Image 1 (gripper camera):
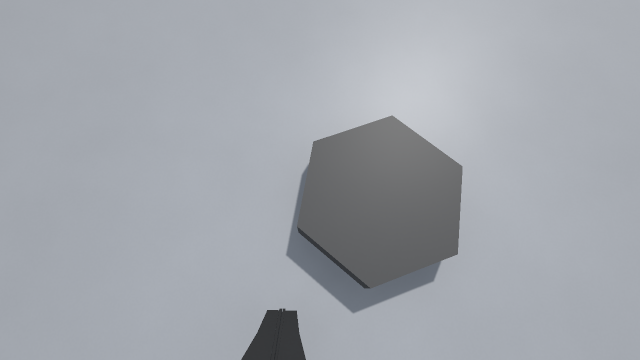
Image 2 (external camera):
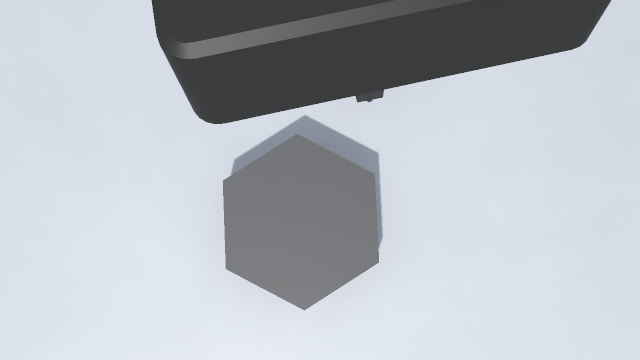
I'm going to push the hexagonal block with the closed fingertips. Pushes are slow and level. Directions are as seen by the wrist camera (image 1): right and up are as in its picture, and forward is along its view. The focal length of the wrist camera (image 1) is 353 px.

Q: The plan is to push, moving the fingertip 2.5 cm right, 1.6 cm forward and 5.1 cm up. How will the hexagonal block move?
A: It slides, and turns clockwise by about 35° (seen from above).

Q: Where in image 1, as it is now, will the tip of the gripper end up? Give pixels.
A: [351, 175]

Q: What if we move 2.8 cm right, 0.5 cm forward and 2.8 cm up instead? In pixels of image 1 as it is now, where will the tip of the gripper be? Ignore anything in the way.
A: [365, 241]

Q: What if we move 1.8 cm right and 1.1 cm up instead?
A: [334, 293]
